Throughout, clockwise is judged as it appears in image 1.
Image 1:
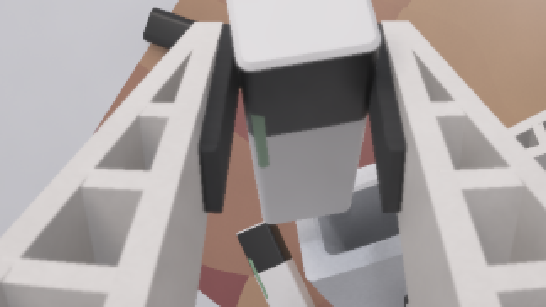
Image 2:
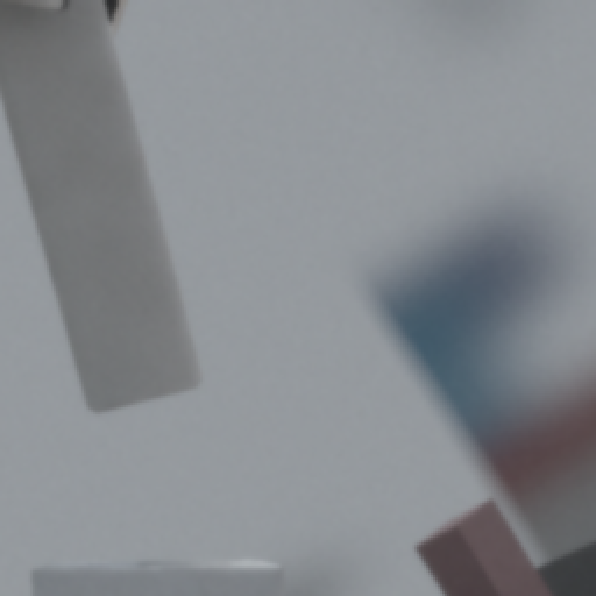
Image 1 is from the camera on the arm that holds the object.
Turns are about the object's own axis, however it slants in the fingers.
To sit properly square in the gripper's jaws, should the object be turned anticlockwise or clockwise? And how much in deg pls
clockwise, 10°
